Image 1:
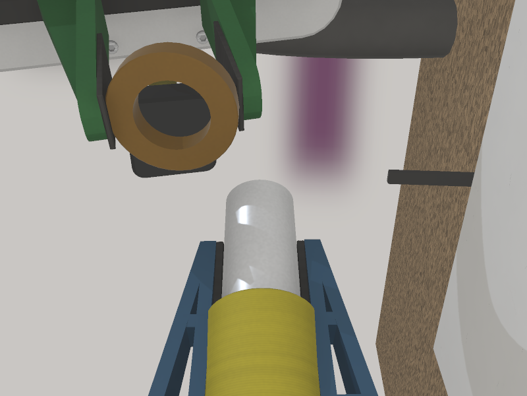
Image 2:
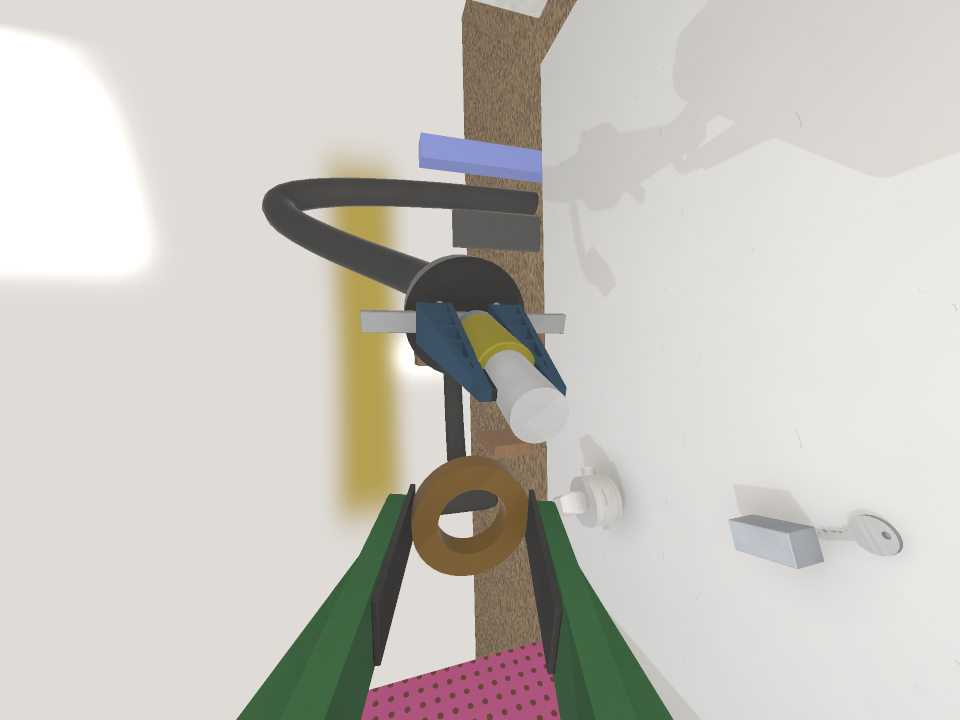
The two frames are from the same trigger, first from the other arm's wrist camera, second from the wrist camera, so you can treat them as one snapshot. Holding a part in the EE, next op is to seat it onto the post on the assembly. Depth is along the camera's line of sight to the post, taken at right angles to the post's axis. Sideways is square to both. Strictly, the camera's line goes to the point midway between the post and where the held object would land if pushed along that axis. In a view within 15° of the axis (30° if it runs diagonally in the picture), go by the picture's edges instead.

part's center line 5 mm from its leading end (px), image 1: [175, 106]
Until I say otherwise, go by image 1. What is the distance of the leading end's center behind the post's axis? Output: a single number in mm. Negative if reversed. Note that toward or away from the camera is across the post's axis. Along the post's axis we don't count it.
-21.7
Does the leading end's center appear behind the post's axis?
no
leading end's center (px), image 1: [171, 116]
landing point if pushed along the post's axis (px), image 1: [169, 132]
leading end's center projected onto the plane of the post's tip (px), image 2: [464, 493]
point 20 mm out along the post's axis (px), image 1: [258, 152]
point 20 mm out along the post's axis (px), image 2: [572, 459]
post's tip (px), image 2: [539, 416]
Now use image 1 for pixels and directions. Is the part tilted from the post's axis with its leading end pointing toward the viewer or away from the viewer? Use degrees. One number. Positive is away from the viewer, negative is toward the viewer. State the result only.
-9
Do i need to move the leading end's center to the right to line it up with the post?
yes
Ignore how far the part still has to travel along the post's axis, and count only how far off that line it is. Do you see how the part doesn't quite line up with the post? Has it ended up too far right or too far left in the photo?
It's ended up too far left.
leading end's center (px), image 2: [468, 508]
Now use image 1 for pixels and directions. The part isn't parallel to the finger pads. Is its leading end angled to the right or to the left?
left
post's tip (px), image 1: [259, 203]
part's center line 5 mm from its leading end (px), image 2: [472, 519]
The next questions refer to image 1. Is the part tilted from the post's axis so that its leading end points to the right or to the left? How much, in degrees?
left, 3 degrees
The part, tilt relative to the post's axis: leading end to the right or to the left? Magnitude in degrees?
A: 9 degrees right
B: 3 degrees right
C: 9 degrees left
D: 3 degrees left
D
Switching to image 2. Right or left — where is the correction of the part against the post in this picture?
Right
